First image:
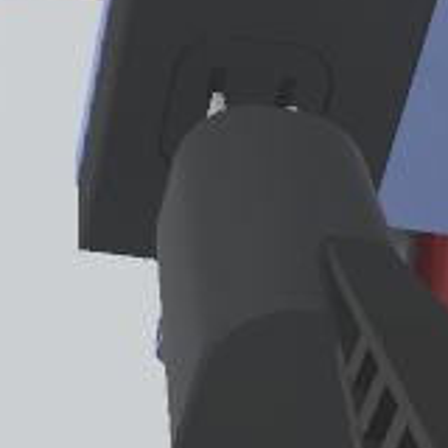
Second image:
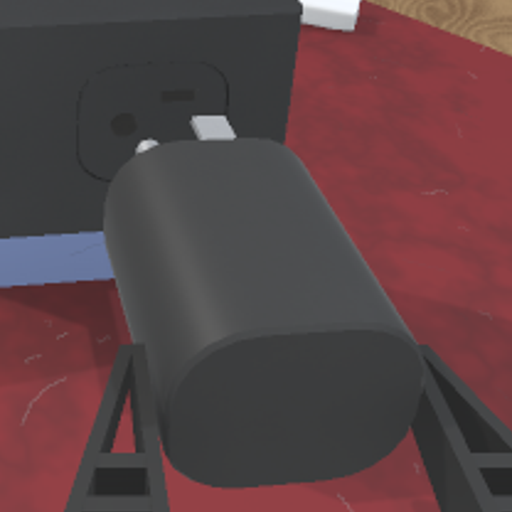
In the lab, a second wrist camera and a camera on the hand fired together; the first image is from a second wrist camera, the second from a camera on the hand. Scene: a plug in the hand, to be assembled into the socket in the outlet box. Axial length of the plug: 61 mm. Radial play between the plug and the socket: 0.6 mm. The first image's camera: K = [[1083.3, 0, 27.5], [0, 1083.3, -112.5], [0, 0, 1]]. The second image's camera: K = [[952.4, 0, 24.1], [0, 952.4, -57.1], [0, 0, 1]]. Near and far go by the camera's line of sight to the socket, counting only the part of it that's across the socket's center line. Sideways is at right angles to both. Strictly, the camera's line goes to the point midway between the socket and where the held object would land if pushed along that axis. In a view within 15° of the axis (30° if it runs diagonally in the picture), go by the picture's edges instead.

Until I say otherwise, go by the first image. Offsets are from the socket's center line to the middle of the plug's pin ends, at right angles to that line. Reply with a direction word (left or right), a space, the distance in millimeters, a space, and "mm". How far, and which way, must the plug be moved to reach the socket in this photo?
right 1.4 mm
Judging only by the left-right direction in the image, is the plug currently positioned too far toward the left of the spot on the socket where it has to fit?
Yes
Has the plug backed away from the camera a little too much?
No
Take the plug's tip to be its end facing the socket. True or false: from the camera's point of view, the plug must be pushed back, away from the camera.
True
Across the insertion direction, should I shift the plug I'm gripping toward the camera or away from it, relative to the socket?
I should shift it away from the camera.
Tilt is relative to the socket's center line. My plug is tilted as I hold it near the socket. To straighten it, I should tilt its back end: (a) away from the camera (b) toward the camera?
a
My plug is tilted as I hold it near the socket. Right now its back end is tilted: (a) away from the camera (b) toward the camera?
b
